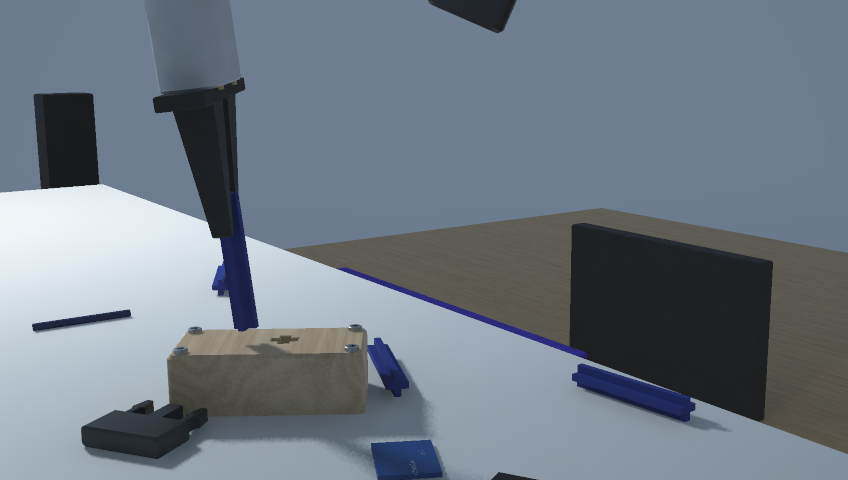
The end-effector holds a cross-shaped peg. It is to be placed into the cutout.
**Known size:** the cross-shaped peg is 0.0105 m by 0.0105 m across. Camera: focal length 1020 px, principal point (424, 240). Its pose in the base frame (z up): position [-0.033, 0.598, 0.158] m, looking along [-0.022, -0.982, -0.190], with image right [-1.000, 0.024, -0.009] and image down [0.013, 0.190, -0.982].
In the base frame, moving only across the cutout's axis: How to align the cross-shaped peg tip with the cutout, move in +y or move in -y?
-y

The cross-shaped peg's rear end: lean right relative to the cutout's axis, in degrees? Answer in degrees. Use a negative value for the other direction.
-6

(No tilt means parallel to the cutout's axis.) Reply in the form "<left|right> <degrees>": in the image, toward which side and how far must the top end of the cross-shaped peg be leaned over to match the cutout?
right 6

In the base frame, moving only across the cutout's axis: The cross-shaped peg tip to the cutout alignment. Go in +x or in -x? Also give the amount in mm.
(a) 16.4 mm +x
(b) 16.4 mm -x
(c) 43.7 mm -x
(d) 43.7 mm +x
b

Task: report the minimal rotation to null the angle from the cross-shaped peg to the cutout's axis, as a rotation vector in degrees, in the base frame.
[1, -6, 0]

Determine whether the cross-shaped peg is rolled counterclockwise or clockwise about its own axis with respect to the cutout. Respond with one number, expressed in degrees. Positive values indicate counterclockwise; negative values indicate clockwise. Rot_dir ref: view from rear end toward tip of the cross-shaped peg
-16

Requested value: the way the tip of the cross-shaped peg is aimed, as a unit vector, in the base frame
[-0.10, -0.02, -0.99]

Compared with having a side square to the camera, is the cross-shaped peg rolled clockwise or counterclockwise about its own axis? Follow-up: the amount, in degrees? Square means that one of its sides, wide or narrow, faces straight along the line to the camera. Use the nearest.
Clockwise, 27°

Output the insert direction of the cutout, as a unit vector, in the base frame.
[0.00, 0.00, -1.00]

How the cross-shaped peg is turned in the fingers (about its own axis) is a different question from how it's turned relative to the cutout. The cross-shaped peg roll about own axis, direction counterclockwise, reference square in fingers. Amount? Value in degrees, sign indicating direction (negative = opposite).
-16

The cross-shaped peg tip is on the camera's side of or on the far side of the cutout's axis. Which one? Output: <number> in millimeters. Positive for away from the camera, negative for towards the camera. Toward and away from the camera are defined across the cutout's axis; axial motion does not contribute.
-1.1
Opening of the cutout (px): (284, 339)
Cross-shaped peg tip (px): (246, 327)
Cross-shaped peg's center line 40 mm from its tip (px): (232, 240)
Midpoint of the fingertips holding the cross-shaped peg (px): (226, 233)
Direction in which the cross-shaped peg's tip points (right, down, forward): [0.11, 0.97, 0.21]
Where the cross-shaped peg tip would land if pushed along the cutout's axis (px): (247, 342)
